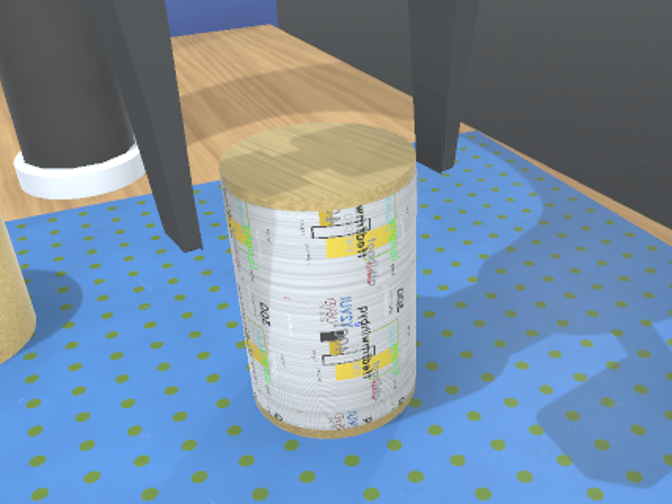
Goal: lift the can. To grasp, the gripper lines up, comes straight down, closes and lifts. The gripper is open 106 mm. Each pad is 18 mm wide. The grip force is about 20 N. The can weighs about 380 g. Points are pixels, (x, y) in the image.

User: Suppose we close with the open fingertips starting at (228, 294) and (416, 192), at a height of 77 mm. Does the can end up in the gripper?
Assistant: Yes
